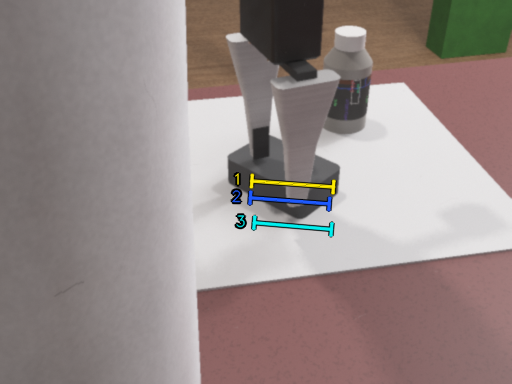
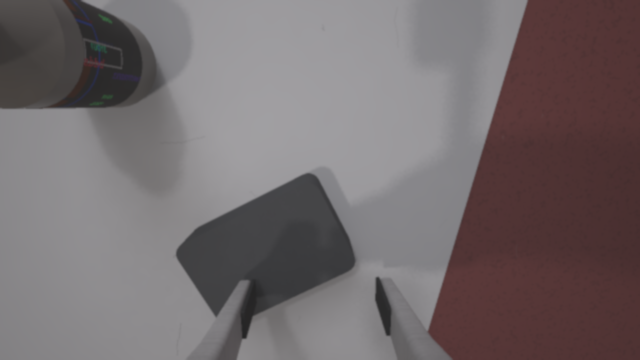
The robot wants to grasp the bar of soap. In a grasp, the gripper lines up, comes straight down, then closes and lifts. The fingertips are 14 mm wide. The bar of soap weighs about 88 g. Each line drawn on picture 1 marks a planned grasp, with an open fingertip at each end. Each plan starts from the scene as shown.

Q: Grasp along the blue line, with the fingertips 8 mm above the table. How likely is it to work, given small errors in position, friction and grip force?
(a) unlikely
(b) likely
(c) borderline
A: a

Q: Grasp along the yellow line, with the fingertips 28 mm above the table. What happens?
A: The fingers miss it, and close on air.
